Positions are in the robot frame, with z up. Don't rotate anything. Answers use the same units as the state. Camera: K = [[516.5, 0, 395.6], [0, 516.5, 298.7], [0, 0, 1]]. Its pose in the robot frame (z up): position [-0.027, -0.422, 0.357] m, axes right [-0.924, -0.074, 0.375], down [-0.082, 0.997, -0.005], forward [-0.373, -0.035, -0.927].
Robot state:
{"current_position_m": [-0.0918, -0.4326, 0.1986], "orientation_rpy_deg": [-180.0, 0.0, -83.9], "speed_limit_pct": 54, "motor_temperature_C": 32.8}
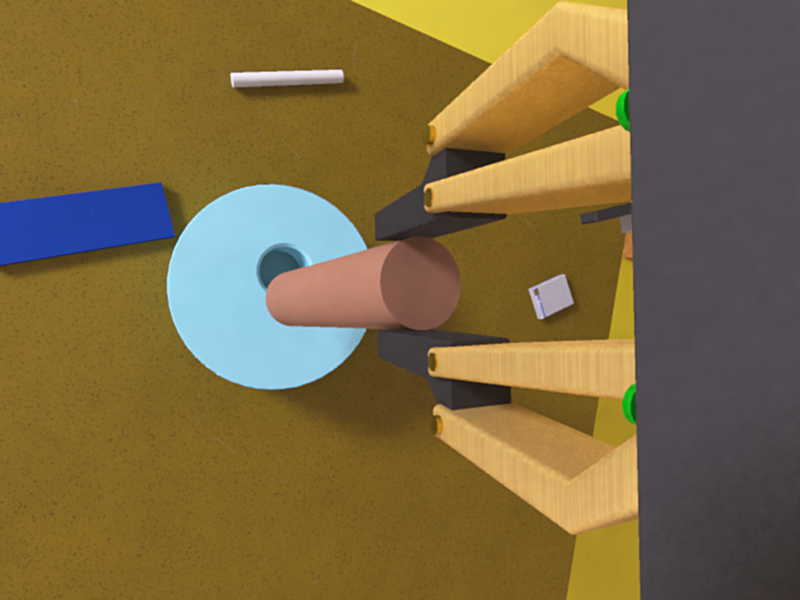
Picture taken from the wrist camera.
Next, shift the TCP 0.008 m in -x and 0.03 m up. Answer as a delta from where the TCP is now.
[-0.0080, 0.0000, 0.0300]

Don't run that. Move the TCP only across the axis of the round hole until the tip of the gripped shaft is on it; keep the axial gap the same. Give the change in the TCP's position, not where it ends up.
[0.0000, -0.0165, 0.0000]
